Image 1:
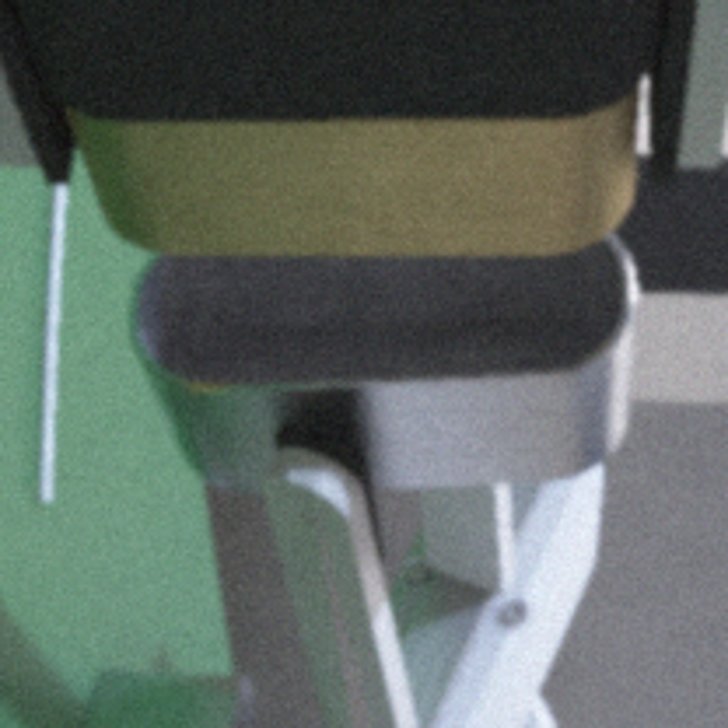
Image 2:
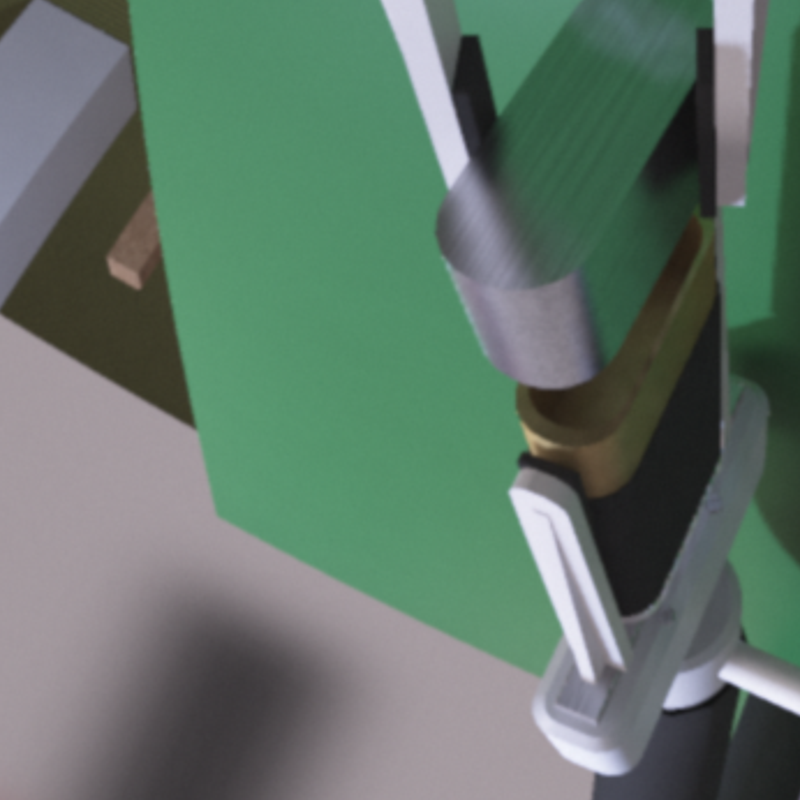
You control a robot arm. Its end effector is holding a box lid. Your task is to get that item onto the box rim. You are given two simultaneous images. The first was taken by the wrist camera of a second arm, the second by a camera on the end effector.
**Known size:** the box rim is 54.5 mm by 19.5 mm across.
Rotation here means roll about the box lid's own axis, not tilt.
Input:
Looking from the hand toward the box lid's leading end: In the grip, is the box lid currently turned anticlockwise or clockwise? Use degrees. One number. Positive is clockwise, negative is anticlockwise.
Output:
25
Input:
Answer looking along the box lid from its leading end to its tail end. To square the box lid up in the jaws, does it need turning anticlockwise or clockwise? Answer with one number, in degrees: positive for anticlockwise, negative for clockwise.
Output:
-25
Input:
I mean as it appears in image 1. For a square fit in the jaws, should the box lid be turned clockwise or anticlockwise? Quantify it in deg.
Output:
25° clockwise
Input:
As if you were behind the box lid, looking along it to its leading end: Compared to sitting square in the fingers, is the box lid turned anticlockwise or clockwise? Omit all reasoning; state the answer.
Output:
Clockwise
